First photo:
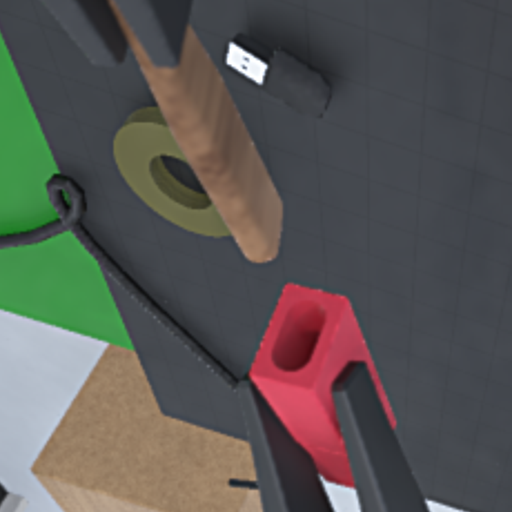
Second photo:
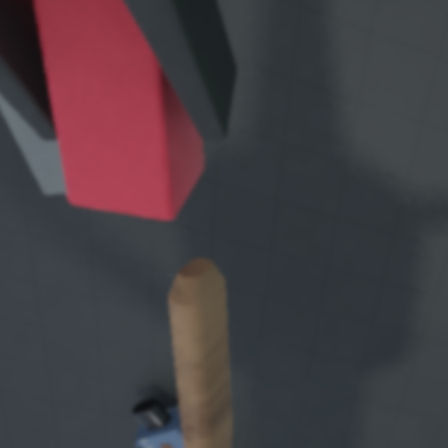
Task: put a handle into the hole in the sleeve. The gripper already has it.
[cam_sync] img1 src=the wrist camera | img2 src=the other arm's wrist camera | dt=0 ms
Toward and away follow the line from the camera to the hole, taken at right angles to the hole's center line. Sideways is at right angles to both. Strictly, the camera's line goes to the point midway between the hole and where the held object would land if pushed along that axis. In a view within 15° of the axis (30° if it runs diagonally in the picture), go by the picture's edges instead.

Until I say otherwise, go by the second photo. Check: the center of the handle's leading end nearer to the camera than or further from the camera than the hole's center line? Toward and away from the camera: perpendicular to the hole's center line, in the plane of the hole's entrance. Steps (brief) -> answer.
The second photo: leading end at [195, 267], hole at [141, 185]
The first photo: leading end at [270, 240], hole at [299, 335]
Let g be the gap along the axis, d the offset away from the second photo's camera, and s the offset to the right in the second photo
s ≈ 7.4 mm
In the second photo it looks 13.2 mm out along the axis: 0.94 g - 0.35 d + 0.01 s = 13.2
In the first photo it looks 3.9 mm across the axis (right is positive): 0.86 d - 0.51 s = 3.9
Solving: g = 17.3 mm, d = 8.9 mm
Answer: Further
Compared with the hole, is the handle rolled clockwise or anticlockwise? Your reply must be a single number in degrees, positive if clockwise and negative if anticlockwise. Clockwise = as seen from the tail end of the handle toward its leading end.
-12
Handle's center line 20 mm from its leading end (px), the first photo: [233, 173]
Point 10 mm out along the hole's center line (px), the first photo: [285, 310]
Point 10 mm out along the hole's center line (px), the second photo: [148, 247]
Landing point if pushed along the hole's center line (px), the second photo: [188, 168]
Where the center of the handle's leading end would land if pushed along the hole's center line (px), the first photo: [294, 288]
